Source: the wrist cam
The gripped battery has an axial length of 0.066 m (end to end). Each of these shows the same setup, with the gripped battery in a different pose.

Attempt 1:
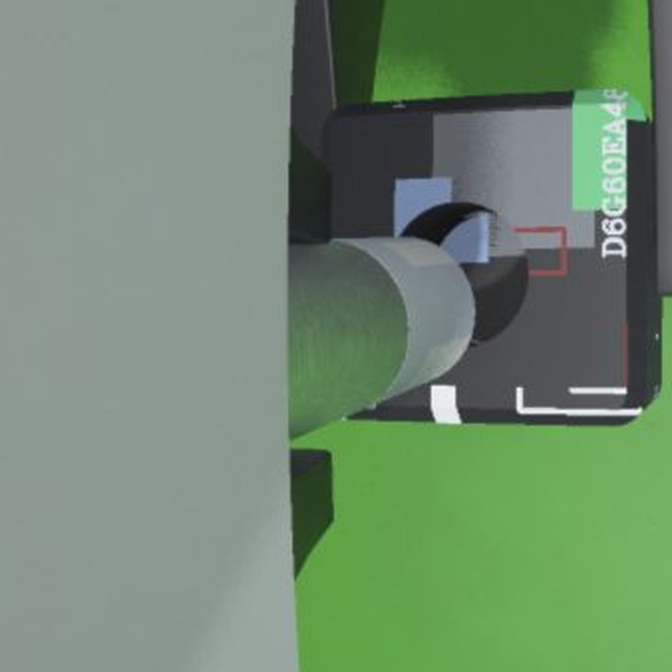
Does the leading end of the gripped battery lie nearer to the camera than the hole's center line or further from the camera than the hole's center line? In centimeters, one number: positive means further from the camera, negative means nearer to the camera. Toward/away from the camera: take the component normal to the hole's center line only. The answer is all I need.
+0.46
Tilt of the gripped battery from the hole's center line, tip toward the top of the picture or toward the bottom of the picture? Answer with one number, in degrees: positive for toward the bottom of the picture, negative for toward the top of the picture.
-4
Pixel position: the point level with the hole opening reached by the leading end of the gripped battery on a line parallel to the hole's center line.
[421, 310]
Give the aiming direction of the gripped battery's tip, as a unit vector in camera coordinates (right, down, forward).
[0.21, -0.13, 0.97]

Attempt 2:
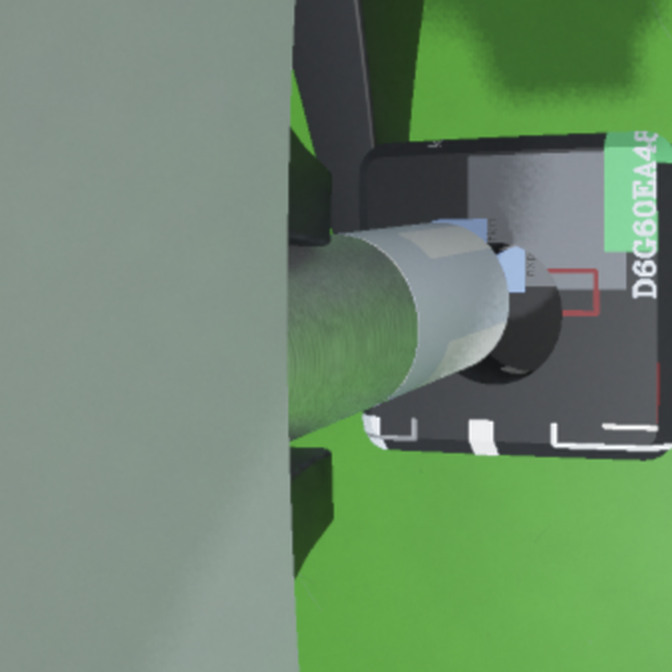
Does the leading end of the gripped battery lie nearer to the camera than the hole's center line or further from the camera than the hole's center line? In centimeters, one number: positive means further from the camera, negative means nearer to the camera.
+0.25
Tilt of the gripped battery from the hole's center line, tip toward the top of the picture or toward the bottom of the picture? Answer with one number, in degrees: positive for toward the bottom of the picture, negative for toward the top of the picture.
-4
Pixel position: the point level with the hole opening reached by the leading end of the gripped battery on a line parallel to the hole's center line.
[472, 293]
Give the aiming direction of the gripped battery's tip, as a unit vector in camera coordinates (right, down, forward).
[0.35, -0.18, 0.92]

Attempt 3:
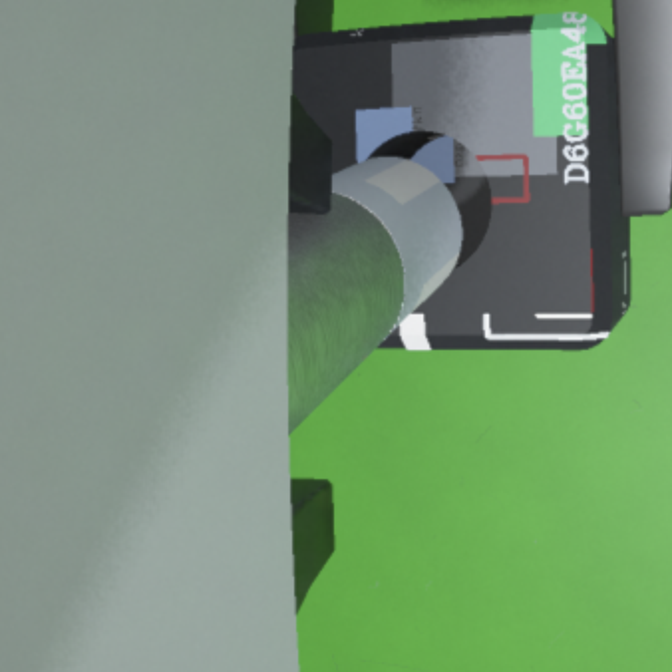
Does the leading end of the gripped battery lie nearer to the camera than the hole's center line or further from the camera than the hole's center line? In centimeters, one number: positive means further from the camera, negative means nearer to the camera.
+0.21
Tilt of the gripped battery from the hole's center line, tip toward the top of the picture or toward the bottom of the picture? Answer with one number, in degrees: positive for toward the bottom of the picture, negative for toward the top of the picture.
-9
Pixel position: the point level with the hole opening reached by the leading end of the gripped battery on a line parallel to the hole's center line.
[408, 226]
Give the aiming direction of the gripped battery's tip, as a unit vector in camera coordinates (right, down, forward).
[0.16, -0.34, 0.93]
